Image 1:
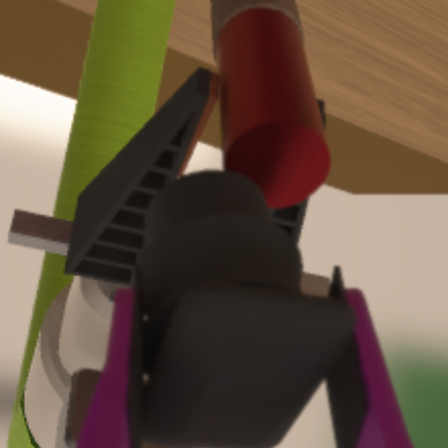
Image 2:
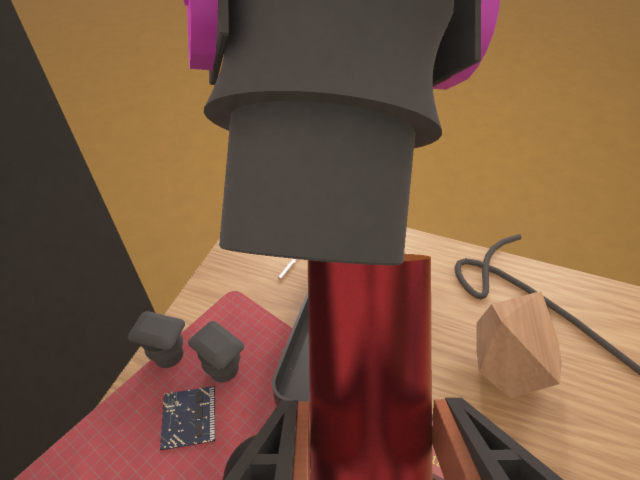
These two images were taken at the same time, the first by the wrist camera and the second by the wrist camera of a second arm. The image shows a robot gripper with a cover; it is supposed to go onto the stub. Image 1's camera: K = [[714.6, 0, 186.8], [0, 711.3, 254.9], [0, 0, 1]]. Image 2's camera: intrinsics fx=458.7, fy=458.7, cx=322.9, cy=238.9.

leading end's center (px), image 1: (206, 217)
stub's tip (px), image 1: (276, 167)
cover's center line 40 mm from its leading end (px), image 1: (235, 370)
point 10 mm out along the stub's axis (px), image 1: (281, 198)
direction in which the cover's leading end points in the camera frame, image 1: [-0.11, -0.69, 0.71]
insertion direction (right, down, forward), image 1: [0.00, -0.69, 0.72]
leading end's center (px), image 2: (311, 255)
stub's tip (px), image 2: (368, 257)
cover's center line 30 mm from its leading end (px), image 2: (330, 46)
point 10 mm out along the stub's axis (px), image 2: (367, 200)
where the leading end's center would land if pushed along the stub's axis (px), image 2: (311, 266)
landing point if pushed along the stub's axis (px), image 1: (206, 212)
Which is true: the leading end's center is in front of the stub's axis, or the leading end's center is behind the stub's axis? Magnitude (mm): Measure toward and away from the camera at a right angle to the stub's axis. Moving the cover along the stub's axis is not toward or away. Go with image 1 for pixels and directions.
behind, 10.5 mm
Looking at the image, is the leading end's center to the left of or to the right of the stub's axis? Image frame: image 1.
left
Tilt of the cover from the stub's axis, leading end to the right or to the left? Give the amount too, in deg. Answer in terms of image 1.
left, 6°
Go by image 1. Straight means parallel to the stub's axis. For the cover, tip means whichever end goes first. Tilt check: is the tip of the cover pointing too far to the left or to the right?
left
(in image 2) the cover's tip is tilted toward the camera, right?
yes
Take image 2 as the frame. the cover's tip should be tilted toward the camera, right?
no
